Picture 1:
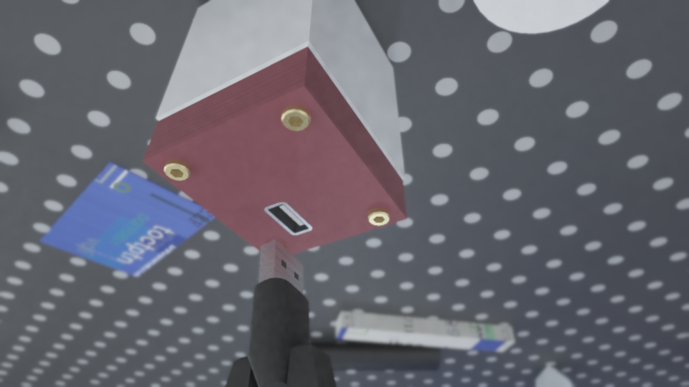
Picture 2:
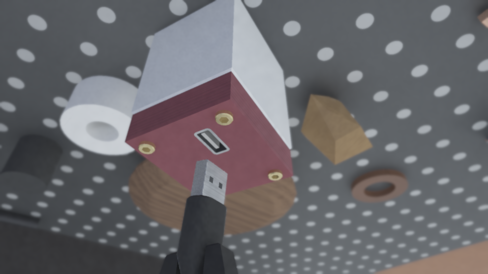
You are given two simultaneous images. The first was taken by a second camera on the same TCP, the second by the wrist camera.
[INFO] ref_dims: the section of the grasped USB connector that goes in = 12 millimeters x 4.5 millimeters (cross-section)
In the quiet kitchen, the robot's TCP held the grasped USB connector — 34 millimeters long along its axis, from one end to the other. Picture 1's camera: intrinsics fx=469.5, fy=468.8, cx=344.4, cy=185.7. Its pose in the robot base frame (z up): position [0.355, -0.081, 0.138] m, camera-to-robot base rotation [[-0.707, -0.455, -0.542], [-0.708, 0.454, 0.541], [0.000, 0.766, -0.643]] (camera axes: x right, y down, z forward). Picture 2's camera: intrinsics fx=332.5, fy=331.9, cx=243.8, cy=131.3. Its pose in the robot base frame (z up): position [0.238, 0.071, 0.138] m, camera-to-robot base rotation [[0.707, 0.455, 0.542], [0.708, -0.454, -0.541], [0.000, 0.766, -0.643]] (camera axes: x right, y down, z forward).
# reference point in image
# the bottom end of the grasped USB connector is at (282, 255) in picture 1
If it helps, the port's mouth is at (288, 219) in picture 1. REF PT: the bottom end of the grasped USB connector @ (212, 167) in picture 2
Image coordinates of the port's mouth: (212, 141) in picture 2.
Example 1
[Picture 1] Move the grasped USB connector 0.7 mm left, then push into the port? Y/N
No. That move goes the wrong way. Swing the grasped USB connector's rear end 3 degrees left and 10 degrees away from the camera, pivoting on its leading end. Shift the grasped USB connector 0.7 mm right. Then guide it straight in.
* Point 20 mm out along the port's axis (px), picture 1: (282, 288)
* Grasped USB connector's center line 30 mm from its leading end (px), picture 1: (280, 370)
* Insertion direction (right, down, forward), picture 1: [0.00, -0.77, 0.64]
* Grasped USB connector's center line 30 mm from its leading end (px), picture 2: (198, 264)
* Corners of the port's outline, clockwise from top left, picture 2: (196, 134), (208, 129), (227, 149), (216, 153)
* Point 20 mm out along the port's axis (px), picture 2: (208, 192)
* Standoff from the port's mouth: 10.8 mm
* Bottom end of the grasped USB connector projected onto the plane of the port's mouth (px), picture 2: (214, 141)
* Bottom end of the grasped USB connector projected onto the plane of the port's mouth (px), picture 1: (286, 219)
